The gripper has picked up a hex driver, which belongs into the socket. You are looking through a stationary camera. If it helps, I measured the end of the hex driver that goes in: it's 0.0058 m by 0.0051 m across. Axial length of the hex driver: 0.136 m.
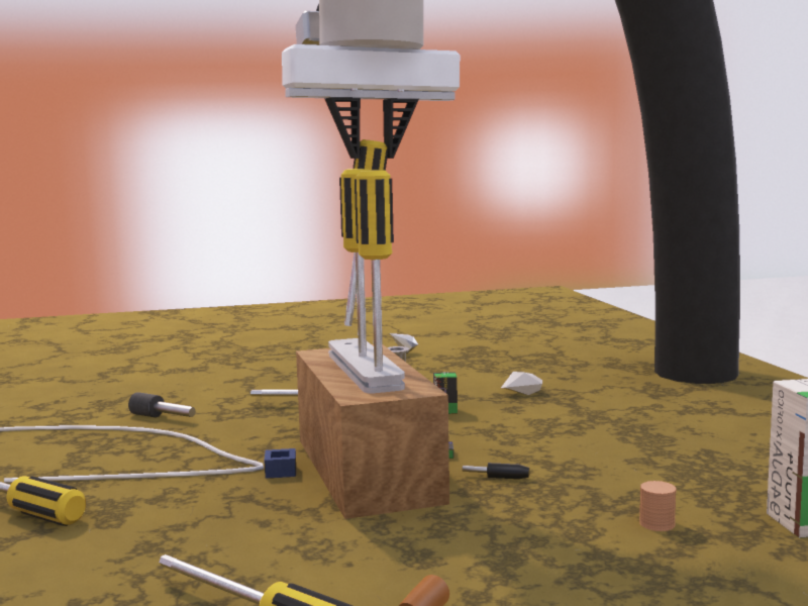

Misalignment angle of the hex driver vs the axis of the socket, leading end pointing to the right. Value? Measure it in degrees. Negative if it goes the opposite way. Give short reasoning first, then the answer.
Leading end at (347, 325)
50 mm back along its center line: (357, 258)
If it were straight, that would be at (345, 258)
The difference has a component of 11.4 px to the right
At about 1.37 px/mm, that's 11.4 / 1.37 = 8.3 mm
Its upper end leans asin(8.3 / 50) = 10° that way, so its leading end points to the left
=> -10

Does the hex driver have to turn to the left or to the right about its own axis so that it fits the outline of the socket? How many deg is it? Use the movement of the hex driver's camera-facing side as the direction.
Can't tell exactly from this view: probably between 49 degrees left and 10 degrees right. A closer look or another angle would help.

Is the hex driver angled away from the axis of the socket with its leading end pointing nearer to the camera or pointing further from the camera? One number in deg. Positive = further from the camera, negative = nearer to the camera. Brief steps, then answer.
If it were straight, the hex driver would be seen about 79° from end-on
It's seen about 81° from end-on
Its upper end leans 81 - 79 = 2° further from the camera, so its leading end points nearer to the camera
=> -2
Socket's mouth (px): (348, 343)
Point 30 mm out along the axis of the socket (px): (347, 303)
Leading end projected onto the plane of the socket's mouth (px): (348, 343)
